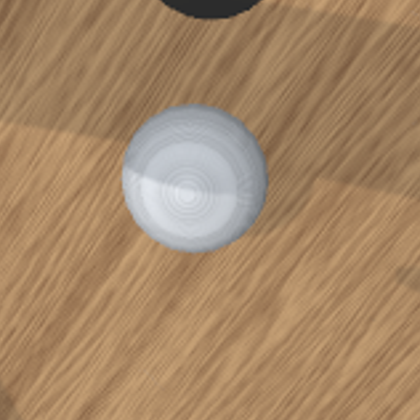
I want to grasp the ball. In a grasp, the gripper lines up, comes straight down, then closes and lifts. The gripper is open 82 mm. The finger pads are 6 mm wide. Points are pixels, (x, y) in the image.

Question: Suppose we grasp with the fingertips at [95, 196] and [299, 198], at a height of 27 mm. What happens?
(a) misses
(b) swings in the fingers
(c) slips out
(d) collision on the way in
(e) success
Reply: e
